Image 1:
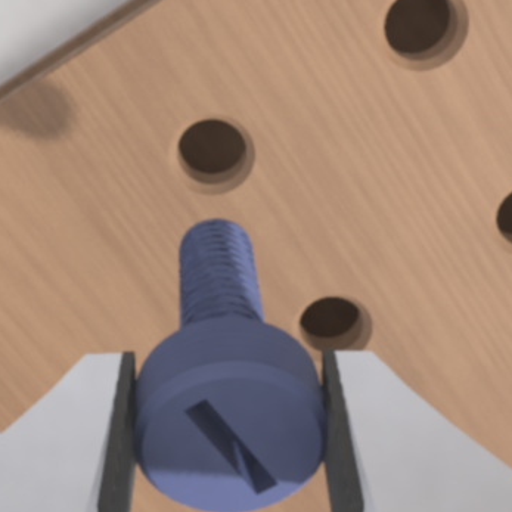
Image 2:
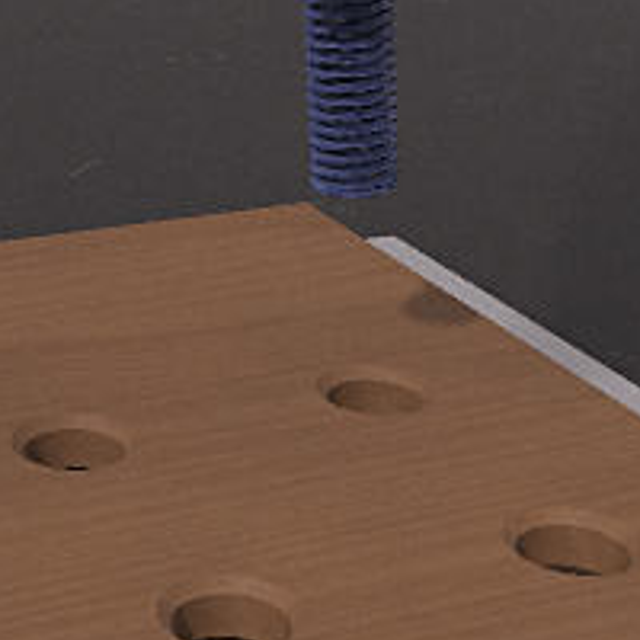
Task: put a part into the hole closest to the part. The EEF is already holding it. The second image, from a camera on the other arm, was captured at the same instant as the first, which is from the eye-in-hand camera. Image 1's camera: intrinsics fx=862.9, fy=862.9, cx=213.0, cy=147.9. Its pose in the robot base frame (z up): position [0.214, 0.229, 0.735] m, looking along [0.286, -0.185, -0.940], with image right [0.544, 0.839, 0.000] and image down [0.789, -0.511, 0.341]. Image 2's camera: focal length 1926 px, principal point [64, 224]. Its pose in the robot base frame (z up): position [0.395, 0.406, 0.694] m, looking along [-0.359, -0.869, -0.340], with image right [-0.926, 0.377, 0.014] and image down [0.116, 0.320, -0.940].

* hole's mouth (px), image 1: [211, 155]
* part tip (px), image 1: [215, 249]
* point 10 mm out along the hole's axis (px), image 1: [211, 174]
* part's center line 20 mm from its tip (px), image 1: [221, 325]
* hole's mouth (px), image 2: [375, 389]
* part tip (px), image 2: [354, 184]
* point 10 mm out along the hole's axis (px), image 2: [380, 322]
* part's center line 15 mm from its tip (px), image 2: [351, 76]
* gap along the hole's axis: 29.8 mm
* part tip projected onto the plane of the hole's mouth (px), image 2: [340, 388]
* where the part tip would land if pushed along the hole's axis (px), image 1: [215, 178]

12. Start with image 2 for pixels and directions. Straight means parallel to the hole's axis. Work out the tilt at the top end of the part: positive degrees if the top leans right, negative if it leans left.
-5°

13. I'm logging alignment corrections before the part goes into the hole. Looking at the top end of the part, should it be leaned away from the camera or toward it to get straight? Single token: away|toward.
away

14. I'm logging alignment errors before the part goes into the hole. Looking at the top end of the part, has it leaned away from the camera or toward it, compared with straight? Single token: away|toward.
toward

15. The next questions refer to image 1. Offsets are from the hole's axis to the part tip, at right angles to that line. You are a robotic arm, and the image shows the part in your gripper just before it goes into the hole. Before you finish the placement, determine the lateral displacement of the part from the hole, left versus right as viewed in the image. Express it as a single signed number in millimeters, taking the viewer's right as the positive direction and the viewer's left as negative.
+0.6 mm

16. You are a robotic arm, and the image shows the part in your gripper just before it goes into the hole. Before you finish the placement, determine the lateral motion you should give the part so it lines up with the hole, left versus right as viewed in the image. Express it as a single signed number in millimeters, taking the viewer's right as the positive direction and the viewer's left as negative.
-0.6 mm
